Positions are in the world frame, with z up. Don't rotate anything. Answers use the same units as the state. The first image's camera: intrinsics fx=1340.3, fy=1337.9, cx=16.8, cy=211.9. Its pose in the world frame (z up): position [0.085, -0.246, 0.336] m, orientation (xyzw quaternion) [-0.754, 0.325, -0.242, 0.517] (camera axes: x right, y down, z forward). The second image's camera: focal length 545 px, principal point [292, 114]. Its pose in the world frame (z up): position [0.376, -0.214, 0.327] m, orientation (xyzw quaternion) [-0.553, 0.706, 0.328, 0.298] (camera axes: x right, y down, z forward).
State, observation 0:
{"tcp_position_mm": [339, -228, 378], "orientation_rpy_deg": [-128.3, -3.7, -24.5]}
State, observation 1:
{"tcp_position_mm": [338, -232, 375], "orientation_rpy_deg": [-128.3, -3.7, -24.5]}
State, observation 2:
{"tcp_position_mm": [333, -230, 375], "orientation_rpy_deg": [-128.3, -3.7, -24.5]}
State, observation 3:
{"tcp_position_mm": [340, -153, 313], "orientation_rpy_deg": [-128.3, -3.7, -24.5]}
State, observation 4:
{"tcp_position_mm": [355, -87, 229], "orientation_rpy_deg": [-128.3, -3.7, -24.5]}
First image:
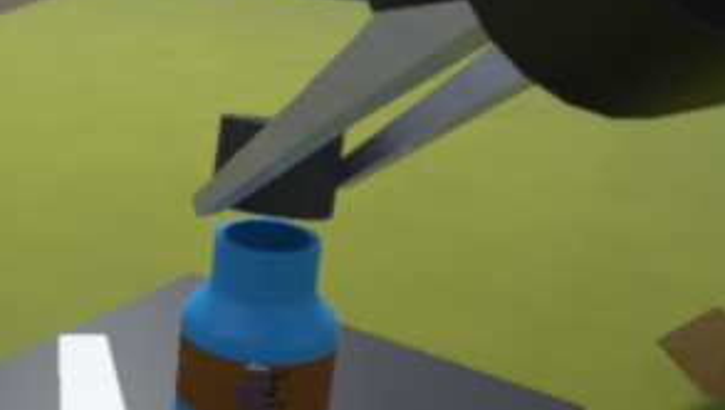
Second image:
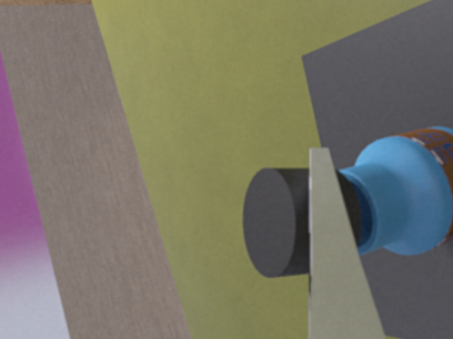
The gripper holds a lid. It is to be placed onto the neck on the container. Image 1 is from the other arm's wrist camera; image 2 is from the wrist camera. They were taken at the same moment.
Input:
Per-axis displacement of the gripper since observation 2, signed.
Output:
[22, 143, -146]
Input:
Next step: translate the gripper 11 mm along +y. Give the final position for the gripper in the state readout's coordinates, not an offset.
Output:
[355, -76, 229]
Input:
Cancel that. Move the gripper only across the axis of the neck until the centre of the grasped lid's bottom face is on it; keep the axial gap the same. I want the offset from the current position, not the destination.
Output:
[0, 0, 0]
